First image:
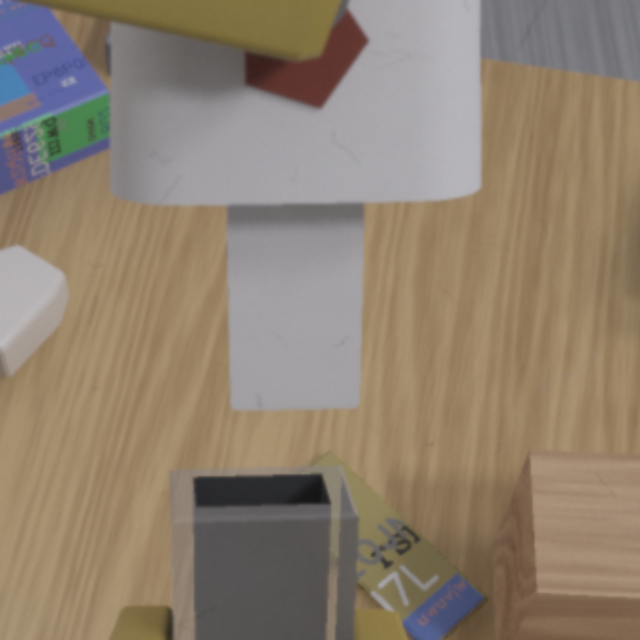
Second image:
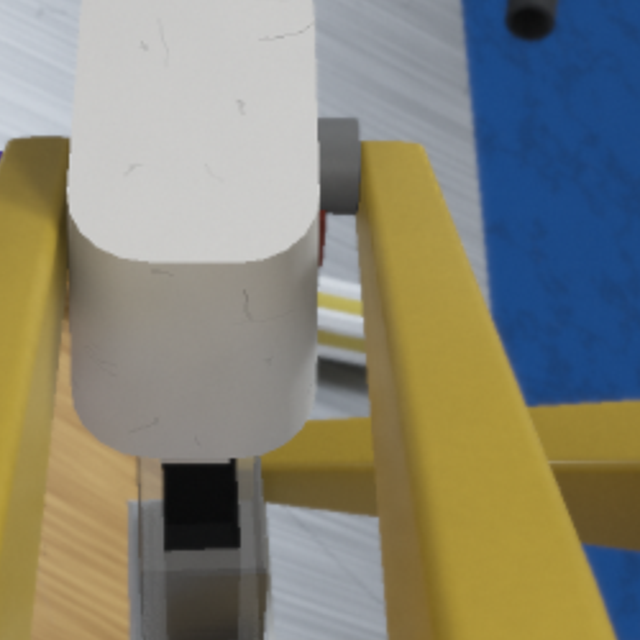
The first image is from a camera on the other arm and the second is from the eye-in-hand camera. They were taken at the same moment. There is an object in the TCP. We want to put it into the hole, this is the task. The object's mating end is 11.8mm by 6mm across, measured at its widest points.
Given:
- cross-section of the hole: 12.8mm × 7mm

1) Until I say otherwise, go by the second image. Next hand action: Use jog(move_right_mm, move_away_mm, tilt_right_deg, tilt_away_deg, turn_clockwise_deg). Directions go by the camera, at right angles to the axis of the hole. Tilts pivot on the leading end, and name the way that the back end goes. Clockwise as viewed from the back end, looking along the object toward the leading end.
jog(0.4, -3.0, 0, 1, -3)
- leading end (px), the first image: (293, 398)
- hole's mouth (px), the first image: (260, 490)
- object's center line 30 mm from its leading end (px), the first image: (293, 63)
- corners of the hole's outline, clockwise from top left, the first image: (192, 476), (322, 473), (331, 504), (195, 507)
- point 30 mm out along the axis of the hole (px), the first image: (264, 176)
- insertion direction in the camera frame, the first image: [-0.01, 0.90, 0.45]
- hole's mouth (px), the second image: (200, 485)
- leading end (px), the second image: (195, 406)
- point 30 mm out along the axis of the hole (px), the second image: (199, 308)
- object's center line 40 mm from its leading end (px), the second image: (195, 140)
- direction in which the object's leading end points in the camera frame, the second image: [-0.01, 0.63, 0.78]
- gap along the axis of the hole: 9 mm
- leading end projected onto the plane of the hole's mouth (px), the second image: (196, 457)
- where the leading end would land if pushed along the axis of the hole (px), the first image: (291, 488)
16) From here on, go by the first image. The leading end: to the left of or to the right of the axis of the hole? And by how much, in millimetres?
right, 3 mm
